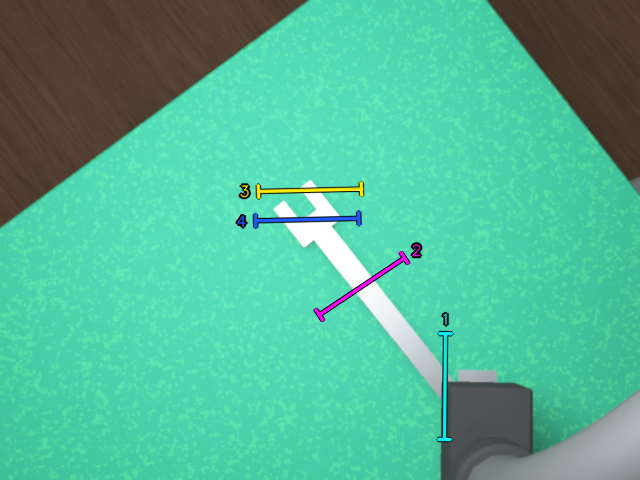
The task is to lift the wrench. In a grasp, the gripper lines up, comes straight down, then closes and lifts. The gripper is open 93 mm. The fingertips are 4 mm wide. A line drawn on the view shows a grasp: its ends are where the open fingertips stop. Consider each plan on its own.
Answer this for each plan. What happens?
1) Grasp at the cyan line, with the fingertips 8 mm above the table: It slips out as the fingers close.
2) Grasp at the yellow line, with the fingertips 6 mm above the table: It swings in the fingers, since they grip too far from its center of mass.
